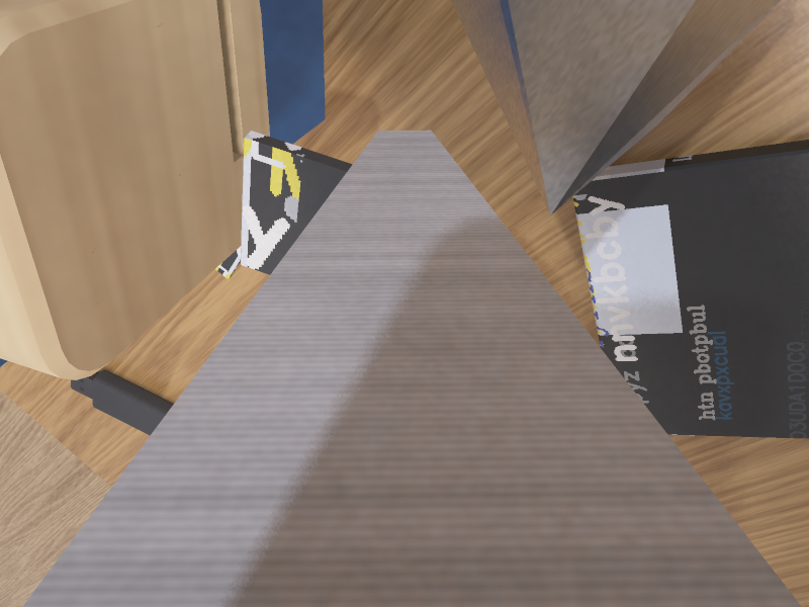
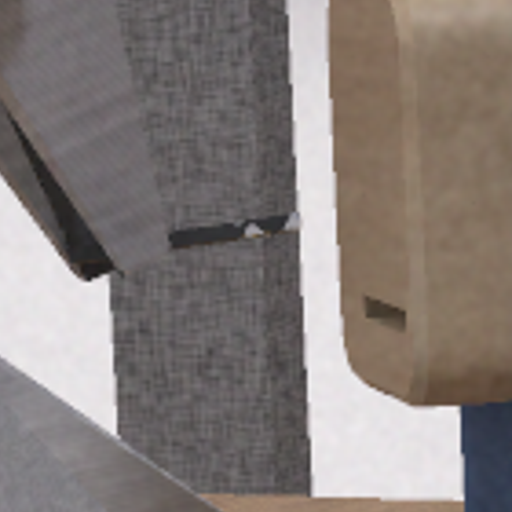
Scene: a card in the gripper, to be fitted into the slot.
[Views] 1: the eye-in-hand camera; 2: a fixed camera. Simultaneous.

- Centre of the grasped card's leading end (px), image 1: [244, 202]
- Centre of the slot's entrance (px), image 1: [231, 83]
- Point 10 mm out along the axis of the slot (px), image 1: [288, 93]
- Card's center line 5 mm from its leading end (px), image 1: [275, 212]
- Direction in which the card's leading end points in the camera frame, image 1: [-0.94, -0.33, 0.07]
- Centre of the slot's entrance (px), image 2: [384, 314]
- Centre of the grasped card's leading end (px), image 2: [300, 221]
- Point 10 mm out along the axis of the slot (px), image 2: [313, 320]
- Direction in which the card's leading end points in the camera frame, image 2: [0.99, -0.15, -0.01]
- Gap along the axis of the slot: 8.4 mm
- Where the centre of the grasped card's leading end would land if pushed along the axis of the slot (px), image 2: [359, 217]
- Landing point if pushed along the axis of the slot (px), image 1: [196, 191]

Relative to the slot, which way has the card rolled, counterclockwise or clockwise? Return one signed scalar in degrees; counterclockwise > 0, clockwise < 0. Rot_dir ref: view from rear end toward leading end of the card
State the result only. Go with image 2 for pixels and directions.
6

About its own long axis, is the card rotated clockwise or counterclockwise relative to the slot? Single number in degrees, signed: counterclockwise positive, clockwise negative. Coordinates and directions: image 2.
6

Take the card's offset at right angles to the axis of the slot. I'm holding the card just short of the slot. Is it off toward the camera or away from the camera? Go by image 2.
It's off away from the camera.

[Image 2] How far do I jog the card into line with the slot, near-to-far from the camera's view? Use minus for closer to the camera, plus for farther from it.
-11.8 mm

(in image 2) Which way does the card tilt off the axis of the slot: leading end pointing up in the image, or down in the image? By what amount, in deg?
5° up

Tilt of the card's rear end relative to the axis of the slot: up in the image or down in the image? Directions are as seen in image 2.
Down

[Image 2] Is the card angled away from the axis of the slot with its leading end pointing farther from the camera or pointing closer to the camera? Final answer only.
Closer

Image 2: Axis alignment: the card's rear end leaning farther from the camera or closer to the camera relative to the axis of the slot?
Farther

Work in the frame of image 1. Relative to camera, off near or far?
Near
